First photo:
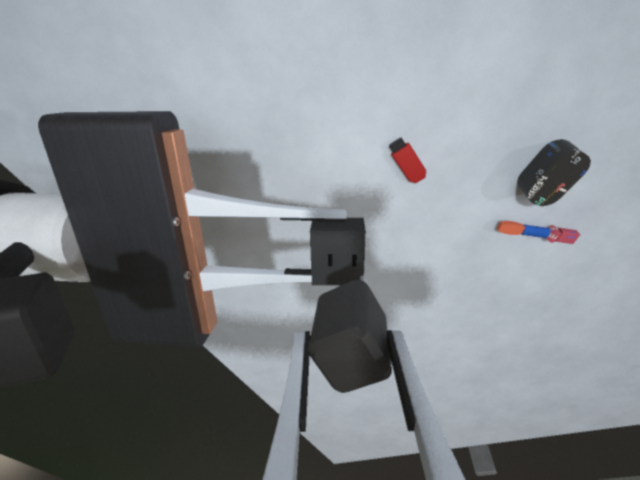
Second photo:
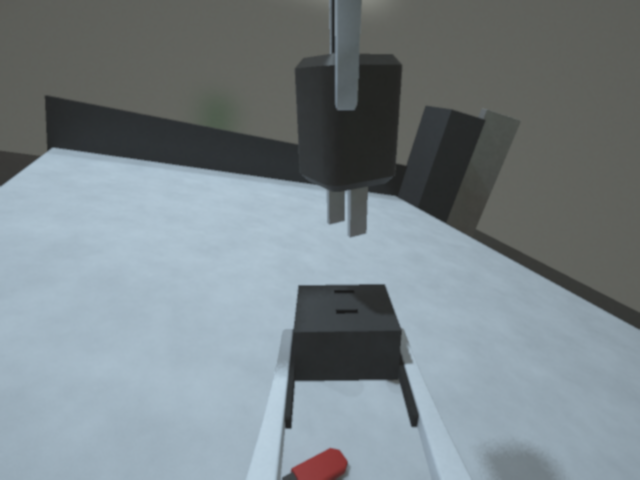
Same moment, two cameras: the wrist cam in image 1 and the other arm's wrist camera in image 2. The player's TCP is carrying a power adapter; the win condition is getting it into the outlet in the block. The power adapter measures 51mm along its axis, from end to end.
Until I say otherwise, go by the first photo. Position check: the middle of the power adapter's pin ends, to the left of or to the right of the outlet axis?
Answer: right

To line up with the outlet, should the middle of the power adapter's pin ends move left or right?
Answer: left

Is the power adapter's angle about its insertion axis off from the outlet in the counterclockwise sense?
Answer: Yes.

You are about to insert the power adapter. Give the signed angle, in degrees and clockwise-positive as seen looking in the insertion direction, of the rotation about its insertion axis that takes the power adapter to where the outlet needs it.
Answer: +29°

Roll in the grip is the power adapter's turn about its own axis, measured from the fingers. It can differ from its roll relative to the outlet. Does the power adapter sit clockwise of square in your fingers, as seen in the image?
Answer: No

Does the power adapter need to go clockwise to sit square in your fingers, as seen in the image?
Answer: Yes

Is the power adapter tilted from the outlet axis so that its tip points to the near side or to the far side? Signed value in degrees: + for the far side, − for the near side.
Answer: 1

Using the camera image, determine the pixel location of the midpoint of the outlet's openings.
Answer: (342, 260)

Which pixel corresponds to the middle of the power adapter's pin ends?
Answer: (352, 286)

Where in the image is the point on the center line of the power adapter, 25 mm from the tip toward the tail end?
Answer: (351, 319)

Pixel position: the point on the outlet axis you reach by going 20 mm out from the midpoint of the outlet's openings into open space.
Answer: (342, 280)

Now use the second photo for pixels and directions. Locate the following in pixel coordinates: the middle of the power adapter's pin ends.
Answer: (346, 229)

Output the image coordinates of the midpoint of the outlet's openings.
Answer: (345, 301)

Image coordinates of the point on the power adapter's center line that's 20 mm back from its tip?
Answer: (346, 168)

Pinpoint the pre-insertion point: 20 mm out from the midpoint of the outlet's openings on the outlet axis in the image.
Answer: (346, 247)

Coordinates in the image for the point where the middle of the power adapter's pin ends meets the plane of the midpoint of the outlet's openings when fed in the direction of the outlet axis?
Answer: (345, 293)

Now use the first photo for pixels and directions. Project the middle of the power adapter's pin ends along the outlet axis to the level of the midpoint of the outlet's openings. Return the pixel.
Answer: (351, 260)
